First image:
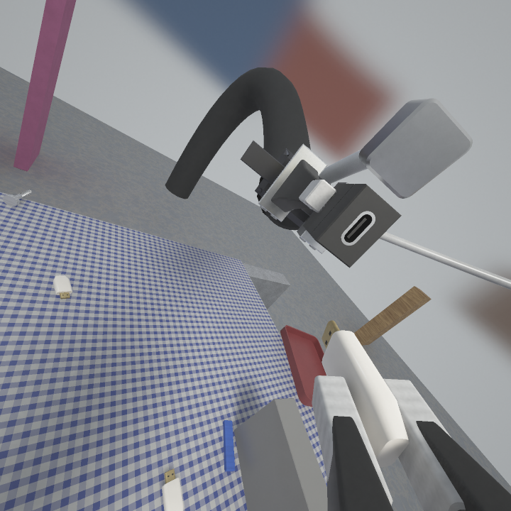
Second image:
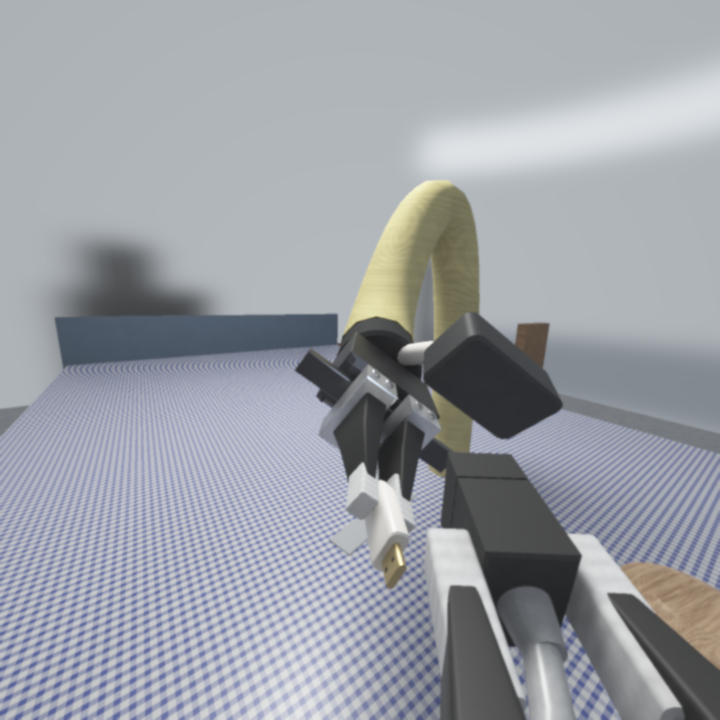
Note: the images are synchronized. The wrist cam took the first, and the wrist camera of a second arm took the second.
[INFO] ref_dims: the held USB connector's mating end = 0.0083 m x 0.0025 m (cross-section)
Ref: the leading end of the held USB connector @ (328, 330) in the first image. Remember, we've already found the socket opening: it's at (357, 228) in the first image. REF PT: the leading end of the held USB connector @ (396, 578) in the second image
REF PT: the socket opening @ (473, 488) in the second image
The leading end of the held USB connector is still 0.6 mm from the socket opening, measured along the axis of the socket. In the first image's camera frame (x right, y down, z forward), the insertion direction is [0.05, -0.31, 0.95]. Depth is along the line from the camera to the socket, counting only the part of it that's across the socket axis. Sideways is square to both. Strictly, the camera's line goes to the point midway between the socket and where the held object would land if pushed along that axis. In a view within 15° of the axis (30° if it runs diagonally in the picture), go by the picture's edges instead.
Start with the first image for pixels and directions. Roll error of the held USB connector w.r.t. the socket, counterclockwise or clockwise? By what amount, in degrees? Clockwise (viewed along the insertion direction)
Counterclockwise, 27 degrees

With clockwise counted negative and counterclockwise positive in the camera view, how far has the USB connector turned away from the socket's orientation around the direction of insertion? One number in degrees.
+27°

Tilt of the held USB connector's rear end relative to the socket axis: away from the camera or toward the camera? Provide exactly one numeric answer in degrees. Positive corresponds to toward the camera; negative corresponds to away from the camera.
-9

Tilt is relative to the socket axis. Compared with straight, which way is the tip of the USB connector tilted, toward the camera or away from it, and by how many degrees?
Toward the camera, 9°

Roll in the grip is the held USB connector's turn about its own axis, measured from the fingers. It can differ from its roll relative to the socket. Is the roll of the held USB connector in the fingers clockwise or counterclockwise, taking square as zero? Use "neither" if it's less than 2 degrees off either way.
Clockwise

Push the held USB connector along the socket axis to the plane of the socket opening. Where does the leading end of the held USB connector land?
(327, 329)

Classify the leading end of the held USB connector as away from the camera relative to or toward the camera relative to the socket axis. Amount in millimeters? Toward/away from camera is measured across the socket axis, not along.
Away, 22 mm

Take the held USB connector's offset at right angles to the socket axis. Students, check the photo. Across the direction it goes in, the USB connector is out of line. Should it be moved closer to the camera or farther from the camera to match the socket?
Closer

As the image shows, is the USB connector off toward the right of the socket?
No

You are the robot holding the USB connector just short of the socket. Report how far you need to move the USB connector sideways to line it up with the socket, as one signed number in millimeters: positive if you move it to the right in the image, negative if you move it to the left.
+24 mm

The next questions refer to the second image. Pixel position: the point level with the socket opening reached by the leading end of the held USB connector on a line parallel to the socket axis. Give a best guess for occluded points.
(396, 580)

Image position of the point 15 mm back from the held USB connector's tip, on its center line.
(385, 529)

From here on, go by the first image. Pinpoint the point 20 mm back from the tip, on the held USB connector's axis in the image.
(359, 393)

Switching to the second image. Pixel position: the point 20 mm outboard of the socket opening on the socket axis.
(451, 438)

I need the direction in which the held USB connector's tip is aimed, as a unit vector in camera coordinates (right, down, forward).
[0.11, 0.29, -0.95]

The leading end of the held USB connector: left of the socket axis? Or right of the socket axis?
Left

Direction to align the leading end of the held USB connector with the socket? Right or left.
Right
